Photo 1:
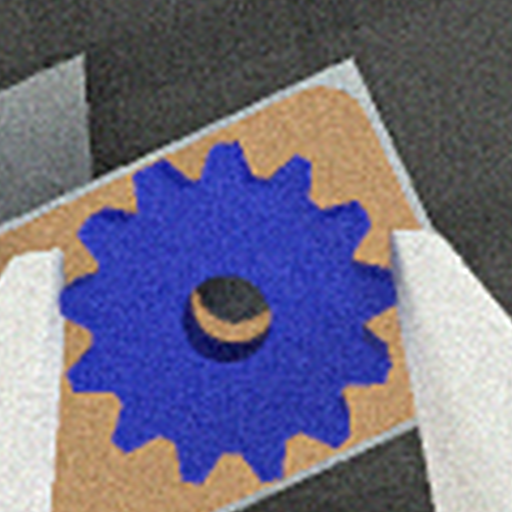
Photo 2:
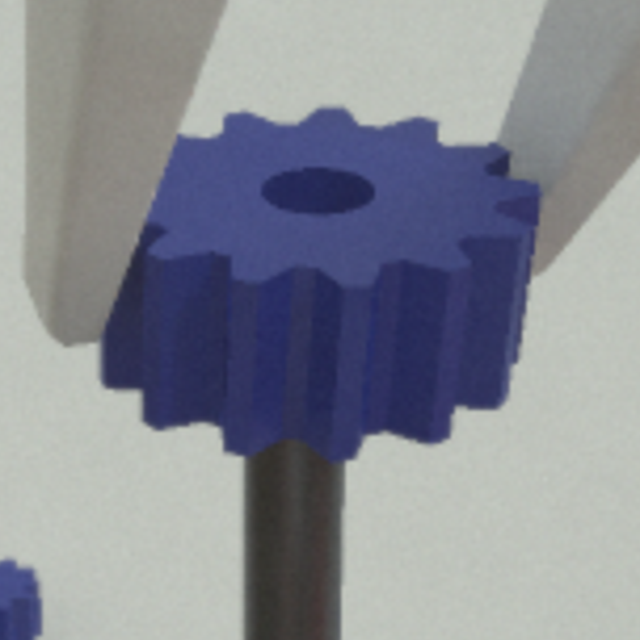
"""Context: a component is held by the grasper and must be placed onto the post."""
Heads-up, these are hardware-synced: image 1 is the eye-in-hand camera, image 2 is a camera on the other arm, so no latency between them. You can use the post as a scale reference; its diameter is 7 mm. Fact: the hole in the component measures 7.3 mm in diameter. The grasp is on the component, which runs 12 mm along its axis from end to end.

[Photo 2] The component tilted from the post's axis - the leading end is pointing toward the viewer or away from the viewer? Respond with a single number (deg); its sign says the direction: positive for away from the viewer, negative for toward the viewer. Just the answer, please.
5
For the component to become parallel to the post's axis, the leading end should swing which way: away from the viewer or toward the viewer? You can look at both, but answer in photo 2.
toward
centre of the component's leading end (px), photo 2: (304, 359)
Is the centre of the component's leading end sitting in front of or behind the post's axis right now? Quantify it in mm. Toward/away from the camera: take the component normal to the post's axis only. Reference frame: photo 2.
in front, 1.3 mm
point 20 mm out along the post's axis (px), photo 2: (299, 77)
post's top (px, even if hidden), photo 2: (295, 375)
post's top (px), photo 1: (234, 283)
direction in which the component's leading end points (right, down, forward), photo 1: [0.03, -0.11, 0.99]
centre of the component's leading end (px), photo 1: (234, 300)
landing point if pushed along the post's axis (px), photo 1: (235, 300)
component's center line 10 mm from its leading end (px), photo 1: (227, 315)
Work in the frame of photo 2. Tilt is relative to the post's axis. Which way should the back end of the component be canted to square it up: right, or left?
It should be canted left.
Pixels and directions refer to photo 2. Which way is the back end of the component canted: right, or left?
It's canted right.
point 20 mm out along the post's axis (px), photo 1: (217, 285)
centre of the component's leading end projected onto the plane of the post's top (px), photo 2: (304, 382)
